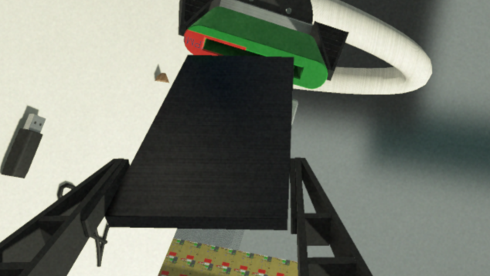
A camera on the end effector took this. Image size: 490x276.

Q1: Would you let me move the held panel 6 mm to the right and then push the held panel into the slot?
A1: No. Swing the held panel's rear end 14° nearer to the camera, pivoting on its tip. Turn it 17° clockwise, as seen from its rear end. Then make that move, and guide it straight in.
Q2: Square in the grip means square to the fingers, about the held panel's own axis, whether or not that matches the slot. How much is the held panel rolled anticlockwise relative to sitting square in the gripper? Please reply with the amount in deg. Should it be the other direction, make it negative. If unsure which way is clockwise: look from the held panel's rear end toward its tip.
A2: 0
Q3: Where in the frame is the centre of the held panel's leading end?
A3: (241, 60)
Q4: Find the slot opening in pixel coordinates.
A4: (253, 58)
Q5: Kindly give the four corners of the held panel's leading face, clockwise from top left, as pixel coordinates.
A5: (187, 54), (294, 56), (293, 66), (189, 64)
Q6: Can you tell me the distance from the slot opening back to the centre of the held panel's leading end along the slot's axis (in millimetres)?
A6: 11
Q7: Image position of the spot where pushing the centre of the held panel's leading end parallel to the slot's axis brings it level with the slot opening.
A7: (243, 54)
